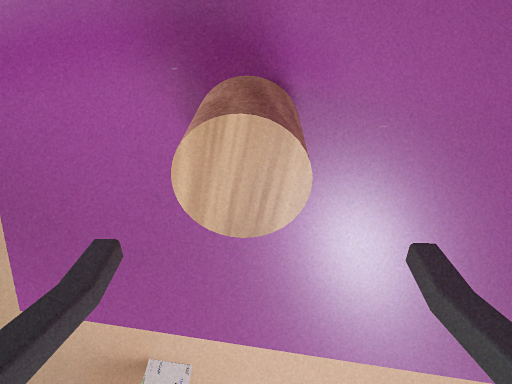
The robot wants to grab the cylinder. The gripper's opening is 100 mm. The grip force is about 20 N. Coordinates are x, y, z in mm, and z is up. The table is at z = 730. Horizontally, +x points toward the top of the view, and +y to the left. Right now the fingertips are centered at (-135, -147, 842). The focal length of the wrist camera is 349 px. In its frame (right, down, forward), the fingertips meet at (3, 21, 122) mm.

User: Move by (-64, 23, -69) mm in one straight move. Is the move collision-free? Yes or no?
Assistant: Yes
